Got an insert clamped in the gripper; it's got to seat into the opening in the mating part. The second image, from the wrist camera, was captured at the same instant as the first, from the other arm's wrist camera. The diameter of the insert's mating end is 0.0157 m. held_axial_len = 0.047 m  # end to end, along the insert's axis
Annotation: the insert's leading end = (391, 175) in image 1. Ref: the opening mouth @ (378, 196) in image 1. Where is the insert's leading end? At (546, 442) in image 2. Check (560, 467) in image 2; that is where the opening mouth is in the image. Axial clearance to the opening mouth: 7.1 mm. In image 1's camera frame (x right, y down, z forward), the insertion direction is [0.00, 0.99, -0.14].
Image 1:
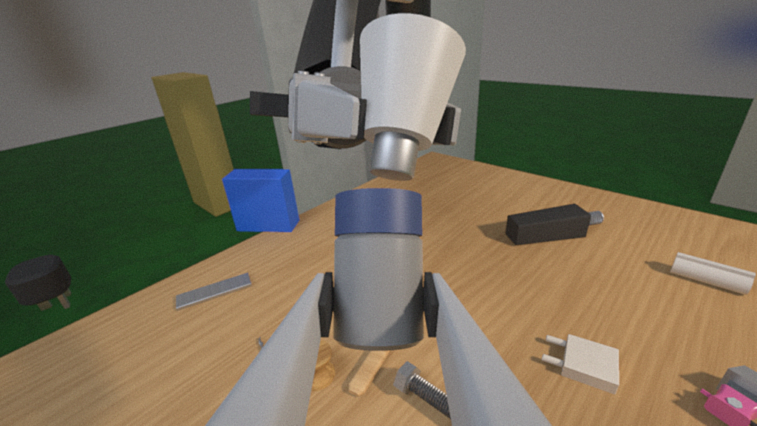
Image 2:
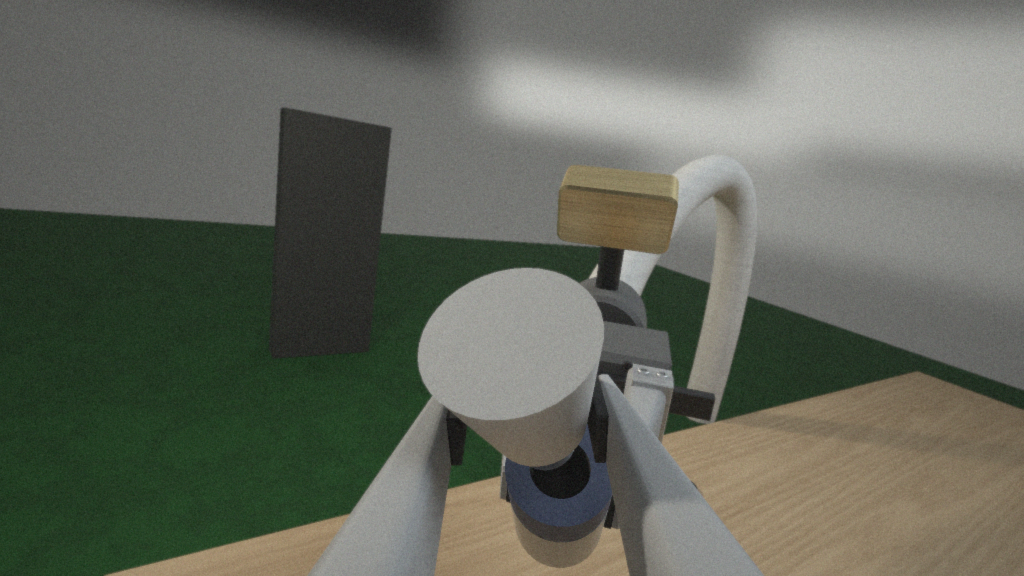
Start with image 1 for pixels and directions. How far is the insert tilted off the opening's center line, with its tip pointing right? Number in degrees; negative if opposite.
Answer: -10
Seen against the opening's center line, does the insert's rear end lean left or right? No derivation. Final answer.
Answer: Right
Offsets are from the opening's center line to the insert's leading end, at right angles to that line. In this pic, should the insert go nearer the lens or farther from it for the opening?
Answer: Farther
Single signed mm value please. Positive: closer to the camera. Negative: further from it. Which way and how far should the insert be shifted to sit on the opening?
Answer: -2.9
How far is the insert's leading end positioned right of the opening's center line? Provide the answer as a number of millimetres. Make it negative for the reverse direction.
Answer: 4.4
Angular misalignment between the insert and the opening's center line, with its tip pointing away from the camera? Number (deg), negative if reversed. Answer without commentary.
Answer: 1
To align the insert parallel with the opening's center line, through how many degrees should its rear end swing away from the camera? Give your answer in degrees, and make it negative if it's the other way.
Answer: 1
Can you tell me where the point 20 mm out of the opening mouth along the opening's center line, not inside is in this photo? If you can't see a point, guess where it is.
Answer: (378, 141)
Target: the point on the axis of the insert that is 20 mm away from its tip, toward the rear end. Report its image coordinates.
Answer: (400, 119)
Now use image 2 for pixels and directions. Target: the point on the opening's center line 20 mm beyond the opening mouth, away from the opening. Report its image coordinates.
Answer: (561, 436)
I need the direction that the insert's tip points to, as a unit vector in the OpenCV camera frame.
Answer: [0.21, 0.68, 0.70]
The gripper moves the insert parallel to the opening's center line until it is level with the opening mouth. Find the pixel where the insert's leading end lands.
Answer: (546, 453)
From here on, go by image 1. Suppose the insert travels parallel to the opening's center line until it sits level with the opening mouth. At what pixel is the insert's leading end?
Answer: (391, 195)
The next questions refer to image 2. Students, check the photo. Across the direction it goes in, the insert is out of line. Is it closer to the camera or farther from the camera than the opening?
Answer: Farther
